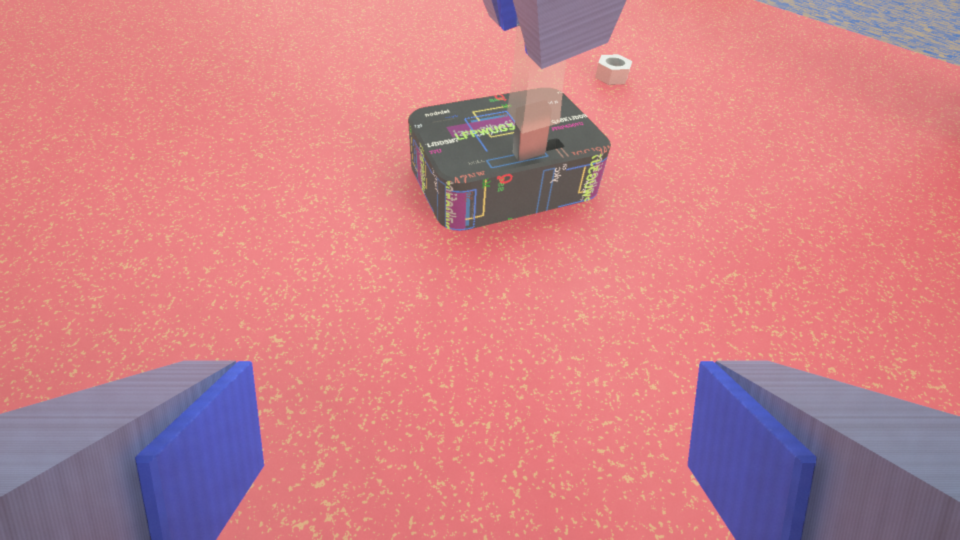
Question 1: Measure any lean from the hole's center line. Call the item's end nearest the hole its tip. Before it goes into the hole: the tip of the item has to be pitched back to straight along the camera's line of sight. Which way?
Toward the lens
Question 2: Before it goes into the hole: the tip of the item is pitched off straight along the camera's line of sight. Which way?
Away from the lens
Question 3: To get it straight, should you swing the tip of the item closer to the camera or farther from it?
closer
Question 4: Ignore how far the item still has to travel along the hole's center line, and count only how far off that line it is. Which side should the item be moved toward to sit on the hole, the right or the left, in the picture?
right
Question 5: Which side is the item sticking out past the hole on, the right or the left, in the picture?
left
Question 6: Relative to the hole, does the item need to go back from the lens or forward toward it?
Back from the lens, 9 mm.
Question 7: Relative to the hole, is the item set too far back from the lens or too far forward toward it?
Too far forward toward the lens, 9 mm.
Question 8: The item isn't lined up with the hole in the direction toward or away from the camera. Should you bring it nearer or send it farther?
Farther
